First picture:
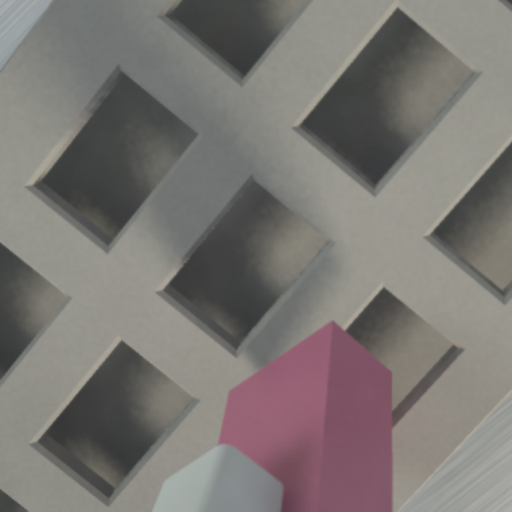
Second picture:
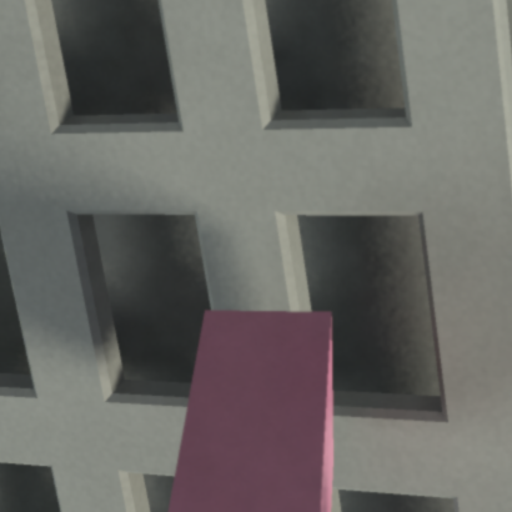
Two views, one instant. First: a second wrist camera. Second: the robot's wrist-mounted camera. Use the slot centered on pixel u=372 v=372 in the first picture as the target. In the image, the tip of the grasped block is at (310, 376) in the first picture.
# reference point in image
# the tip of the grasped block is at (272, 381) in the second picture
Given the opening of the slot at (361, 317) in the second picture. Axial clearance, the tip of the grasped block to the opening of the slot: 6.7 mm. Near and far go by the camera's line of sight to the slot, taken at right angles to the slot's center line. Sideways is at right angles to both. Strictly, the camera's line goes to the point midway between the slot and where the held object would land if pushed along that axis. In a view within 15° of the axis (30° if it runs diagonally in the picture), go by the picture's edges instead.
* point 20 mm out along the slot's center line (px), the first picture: (363, 438)
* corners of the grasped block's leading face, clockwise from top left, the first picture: (239, 386), (332, 323), (382, 366), (289, 426)
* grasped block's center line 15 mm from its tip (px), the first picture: (301, 464)
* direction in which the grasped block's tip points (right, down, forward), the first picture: [0.02, -0.49, 0.87]
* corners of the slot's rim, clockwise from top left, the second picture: (282, 217), (416, 218), (440, 415), (311, 408)
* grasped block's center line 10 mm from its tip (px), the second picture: (263, 459)
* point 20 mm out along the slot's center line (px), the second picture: (291, 426)
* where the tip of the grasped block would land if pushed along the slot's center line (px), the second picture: (296, 347)
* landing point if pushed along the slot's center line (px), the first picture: (315, 357)
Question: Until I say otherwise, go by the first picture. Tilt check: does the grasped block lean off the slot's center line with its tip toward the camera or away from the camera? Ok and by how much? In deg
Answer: 19° toward
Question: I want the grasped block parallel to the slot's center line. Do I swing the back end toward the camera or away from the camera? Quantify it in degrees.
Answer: 19° toward
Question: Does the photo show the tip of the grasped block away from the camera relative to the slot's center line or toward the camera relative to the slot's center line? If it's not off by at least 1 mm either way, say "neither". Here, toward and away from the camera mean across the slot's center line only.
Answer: neither
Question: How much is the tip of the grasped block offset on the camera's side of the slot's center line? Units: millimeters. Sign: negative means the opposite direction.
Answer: 0.3
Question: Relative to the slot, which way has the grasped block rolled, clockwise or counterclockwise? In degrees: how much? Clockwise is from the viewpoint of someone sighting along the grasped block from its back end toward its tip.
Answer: 10° clockwise
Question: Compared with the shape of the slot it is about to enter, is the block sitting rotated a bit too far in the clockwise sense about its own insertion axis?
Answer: Yes
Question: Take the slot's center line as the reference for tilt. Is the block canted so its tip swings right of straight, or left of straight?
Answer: Left
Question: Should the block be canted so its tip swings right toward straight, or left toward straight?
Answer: Right
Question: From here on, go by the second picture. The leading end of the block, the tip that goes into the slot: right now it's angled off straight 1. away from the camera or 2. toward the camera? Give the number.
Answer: 2
